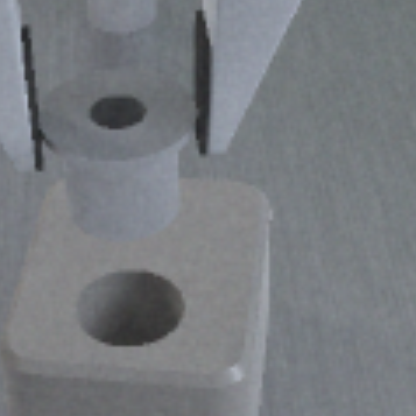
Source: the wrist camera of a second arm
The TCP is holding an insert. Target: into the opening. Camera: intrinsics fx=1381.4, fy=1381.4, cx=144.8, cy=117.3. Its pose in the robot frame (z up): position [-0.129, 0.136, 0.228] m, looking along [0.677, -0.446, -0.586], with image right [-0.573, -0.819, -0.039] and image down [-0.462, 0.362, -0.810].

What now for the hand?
It's lined up and straight, so slide it straight in.
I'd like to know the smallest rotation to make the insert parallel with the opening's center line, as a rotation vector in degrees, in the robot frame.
[0, 0, 0]
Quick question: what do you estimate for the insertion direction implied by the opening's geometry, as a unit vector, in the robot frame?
[0.00, 0.00, -1.00]
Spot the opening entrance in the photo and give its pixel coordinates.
[129, 307]
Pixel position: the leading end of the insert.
[123, 204]
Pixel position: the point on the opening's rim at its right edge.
[184, 303]
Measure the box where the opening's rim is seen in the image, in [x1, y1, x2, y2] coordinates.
[75, 270, 184, 346]
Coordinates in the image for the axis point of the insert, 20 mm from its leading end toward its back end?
[118, 118]
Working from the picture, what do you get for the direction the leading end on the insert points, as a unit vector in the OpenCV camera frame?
[0.04, 0.81, 0.59]
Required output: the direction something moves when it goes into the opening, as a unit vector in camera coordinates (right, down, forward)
[0.04, 0.81, 0.59]
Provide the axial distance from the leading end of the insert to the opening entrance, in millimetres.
26.6 mm
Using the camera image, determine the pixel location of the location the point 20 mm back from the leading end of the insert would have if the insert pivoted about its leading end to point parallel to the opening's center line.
[118, 118]
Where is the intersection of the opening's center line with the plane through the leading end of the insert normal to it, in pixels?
[123, 204]
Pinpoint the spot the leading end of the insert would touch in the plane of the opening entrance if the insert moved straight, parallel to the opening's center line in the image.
[129, 307]
